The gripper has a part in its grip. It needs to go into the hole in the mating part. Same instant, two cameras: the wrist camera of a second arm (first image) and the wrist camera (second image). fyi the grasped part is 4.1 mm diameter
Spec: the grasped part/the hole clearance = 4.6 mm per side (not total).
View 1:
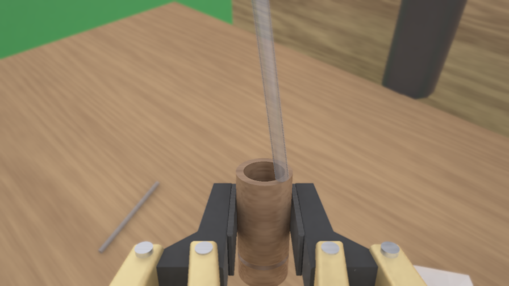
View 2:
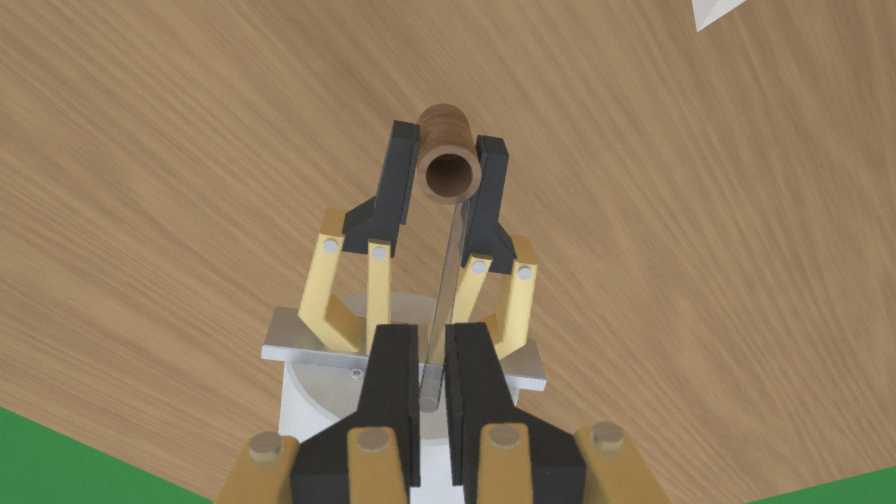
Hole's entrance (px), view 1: (264, 171)
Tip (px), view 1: (282, 177)
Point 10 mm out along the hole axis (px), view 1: (264, 142)
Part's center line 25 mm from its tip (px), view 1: (272, 102)
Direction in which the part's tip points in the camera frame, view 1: [0.14, 0.86, 0.49]
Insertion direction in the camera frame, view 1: [0.00, 0.91, 0.41]
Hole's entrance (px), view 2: (449, 175)
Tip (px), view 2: (462, 202)
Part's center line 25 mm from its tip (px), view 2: (455, 248)
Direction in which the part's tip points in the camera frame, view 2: [0.10, -0.53, 0.84]
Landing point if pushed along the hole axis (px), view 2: (462, 200)
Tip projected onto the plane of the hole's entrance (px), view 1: (282, 181)
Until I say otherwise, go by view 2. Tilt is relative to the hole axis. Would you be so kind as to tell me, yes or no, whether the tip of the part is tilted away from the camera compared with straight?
No
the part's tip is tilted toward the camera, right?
yes
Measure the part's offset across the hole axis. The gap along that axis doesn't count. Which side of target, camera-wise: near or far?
Far.
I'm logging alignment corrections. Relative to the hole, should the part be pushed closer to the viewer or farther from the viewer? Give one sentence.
It should be pushed closer to the viewer.
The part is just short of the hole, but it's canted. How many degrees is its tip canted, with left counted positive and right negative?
-9°
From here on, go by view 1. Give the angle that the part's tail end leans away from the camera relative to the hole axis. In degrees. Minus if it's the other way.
-6
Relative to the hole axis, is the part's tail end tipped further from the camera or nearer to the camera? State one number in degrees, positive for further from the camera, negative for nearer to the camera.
-6
